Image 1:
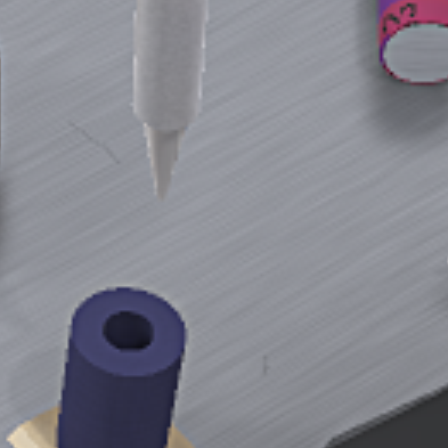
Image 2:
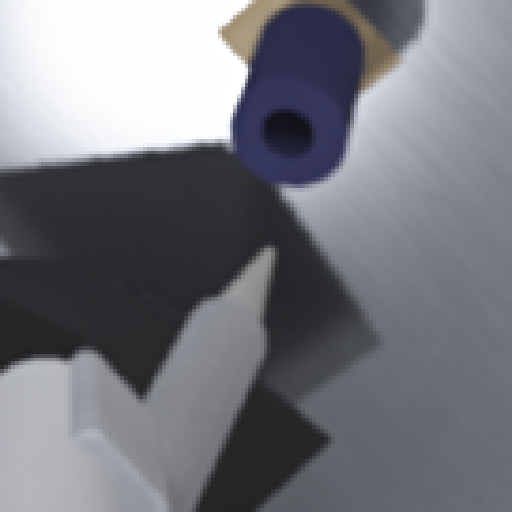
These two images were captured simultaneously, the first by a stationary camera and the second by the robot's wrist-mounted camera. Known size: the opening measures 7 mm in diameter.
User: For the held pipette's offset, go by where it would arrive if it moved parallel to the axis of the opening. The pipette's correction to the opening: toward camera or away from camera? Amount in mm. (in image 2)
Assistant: Toward camera, 1.1 mm.
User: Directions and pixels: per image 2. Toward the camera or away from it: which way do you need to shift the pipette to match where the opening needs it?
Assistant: Toward
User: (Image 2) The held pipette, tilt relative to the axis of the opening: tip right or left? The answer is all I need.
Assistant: right
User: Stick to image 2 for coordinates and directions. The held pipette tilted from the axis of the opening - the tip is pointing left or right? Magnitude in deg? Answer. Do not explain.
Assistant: right, 6 degrees
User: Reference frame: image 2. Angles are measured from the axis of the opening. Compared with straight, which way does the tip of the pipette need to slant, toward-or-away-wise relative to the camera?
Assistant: Toward the camera
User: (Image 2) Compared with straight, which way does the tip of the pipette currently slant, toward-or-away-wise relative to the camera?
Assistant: Away from the camera
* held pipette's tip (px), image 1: (161, 197)
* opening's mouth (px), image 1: (128, 331)
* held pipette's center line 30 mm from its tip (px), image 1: (169, 37)
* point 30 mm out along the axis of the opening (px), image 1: (153, 175)
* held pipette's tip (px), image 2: (269, 252)
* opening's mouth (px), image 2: (287, 133)
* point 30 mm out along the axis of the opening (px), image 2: (250, 264)
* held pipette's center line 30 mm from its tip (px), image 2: (193, 401)
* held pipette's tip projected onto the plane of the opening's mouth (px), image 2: (298, 144)
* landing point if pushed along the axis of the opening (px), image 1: (140, 325)
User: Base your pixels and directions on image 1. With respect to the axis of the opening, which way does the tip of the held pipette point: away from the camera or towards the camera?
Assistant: away
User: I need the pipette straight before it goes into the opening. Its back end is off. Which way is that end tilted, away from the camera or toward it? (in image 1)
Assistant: Toward the camera.
